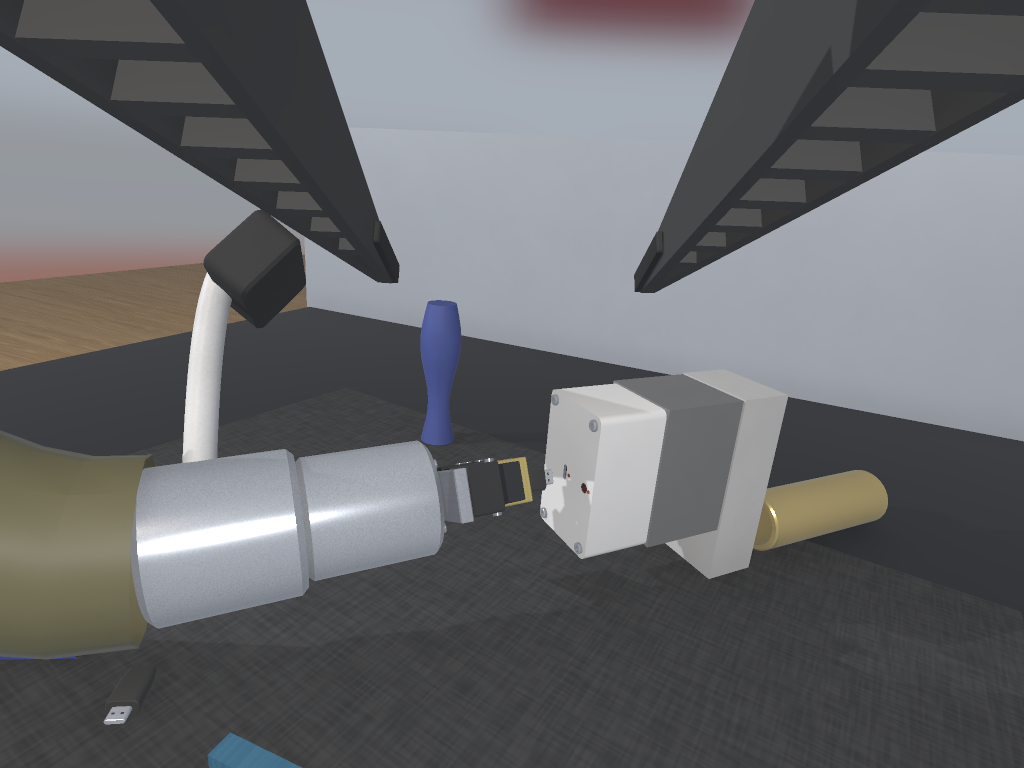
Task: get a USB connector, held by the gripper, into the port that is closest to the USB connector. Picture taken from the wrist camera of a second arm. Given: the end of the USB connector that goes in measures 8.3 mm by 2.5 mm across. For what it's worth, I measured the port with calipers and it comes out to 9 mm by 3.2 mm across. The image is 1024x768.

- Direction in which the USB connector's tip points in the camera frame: [0.83, -0.02, 0.56]
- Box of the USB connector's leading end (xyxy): [549, 469, 553, 483]
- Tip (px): x=551, y=476
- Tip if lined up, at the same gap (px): x=551, y=474
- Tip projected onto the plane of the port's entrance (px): x=565, y=474
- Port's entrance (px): x=565, y=471

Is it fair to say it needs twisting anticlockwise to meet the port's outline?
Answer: No

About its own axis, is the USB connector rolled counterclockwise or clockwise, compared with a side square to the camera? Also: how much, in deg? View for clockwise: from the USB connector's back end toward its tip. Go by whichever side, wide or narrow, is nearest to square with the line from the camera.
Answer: Unclear from this view: somewhere between 25° clockwise and 7° counterclockwise. A closer look or another angle would help.
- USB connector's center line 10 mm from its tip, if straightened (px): x=535, y=479
